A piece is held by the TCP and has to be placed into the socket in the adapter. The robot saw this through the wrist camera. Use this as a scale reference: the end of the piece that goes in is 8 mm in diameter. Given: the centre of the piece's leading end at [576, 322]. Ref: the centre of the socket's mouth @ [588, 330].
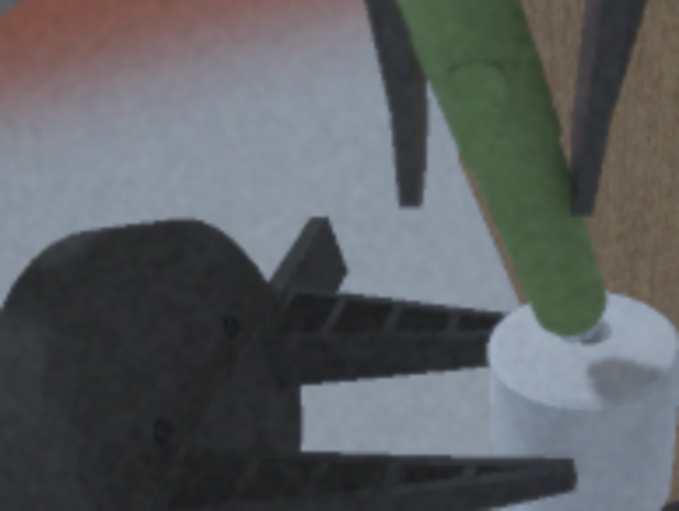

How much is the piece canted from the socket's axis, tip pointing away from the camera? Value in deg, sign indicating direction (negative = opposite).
25
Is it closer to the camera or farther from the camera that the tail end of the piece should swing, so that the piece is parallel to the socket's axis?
Farther
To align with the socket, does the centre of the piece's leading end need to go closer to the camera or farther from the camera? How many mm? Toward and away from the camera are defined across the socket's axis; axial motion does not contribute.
Farther, 9.4 mm
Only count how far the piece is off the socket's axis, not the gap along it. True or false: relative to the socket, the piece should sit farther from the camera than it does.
True
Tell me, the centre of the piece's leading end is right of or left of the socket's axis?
Left
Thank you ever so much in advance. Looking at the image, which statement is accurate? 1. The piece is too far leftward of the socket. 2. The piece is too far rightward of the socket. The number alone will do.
1
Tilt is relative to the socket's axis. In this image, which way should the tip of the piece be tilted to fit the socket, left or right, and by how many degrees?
Left, 10 degrees
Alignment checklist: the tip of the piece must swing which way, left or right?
left
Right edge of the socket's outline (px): [612, 330]
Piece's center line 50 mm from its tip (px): [506, 128]
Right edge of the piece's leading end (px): [599, 320]
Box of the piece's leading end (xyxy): [554, 302, 599, 342]
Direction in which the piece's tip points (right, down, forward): [0.34, 0.55, 0.76]
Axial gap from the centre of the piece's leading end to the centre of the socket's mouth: 8.3 mm
